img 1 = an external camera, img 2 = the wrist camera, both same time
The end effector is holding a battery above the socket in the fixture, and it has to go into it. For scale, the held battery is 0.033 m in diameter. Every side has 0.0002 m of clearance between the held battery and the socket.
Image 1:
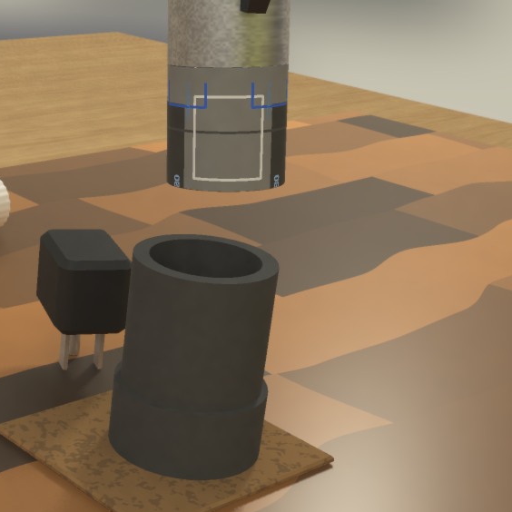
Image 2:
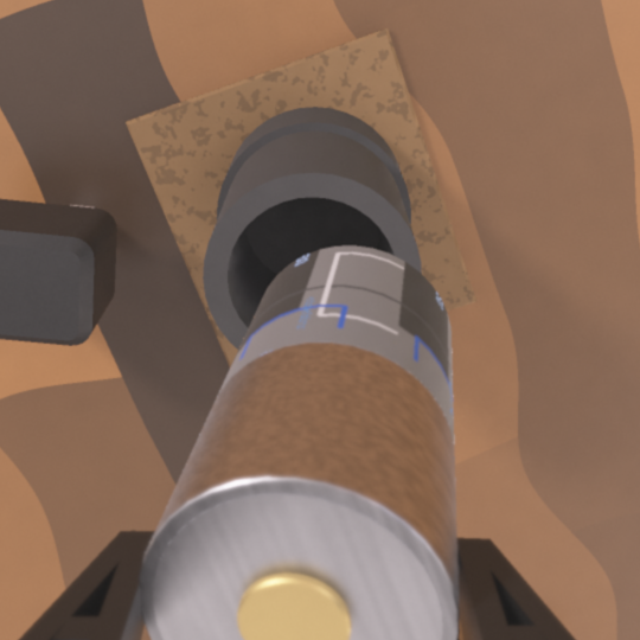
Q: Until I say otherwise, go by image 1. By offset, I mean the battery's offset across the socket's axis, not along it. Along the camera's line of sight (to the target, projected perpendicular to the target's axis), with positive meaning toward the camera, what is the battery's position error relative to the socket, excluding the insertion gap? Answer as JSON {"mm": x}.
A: {"mm": 6.4}
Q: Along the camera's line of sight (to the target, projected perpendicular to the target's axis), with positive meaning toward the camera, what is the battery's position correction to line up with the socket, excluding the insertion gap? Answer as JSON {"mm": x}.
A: {"mm": -6.4}
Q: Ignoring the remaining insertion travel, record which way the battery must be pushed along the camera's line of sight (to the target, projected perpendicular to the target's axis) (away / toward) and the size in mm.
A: Away, 6.4 mm
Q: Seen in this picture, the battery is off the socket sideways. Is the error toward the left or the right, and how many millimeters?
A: Toward the right, 2.9 mm
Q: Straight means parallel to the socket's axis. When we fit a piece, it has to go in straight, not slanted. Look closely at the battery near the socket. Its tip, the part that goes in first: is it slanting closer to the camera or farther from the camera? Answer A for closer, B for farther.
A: A
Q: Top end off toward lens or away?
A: away
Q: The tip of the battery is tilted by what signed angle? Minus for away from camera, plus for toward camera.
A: +5.4°
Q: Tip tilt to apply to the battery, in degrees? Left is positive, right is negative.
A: +5.8°
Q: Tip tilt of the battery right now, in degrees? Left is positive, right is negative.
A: -5.8°
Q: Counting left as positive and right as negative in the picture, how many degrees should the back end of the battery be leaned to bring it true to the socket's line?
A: -5.8°
